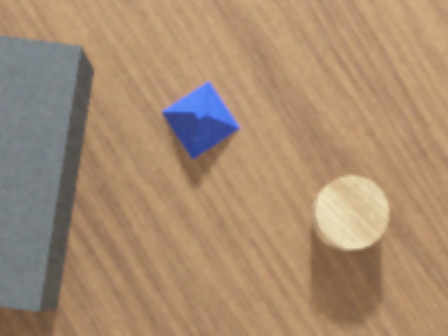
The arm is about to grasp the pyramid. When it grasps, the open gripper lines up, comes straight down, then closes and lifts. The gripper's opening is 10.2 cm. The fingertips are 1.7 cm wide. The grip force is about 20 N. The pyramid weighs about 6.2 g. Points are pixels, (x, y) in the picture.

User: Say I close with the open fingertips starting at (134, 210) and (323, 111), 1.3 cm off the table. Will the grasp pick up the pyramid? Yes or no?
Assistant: No
